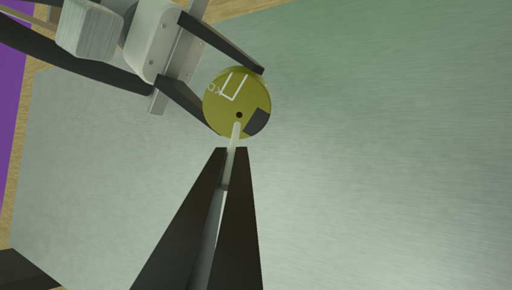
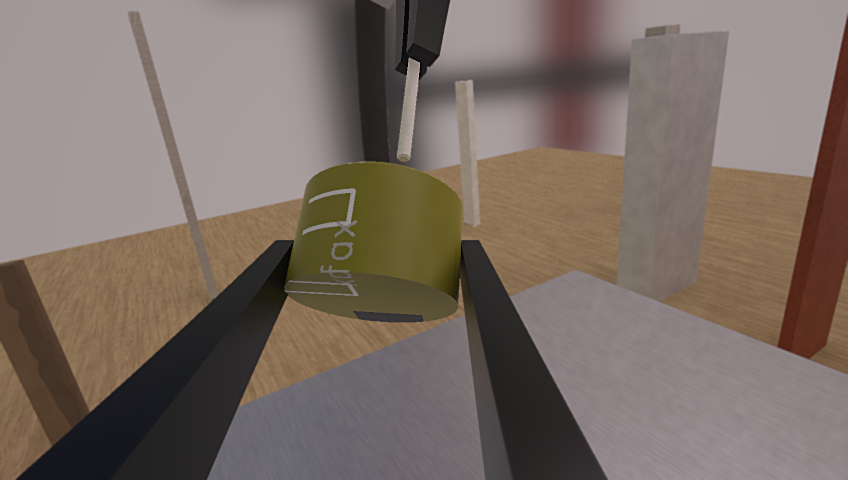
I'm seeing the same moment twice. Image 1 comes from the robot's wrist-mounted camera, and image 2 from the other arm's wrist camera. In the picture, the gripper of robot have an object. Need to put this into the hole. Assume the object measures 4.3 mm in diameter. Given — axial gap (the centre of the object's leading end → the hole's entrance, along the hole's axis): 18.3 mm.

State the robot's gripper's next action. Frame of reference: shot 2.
It's lined up and straight, so guide it straight in.
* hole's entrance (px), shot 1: x=239, y=114
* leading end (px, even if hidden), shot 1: x=237, y=124
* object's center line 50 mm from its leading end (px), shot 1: x=230, y=163
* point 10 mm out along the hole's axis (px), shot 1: x=238, y=119
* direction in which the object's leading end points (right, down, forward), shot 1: [0.00, -0.42, 0.91]
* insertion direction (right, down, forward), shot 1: [0.00, -0.42, 0.91]
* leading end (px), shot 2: x=403, y=159
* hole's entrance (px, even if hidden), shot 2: x=397, y=209
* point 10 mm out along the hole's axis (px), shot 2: x=400, y=181
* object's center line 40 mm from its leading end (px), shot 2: x=414, y=64
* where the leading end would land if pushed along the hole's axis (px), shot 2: x=397, y=209
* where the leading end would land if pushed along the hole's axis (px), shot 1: x=239, y=114
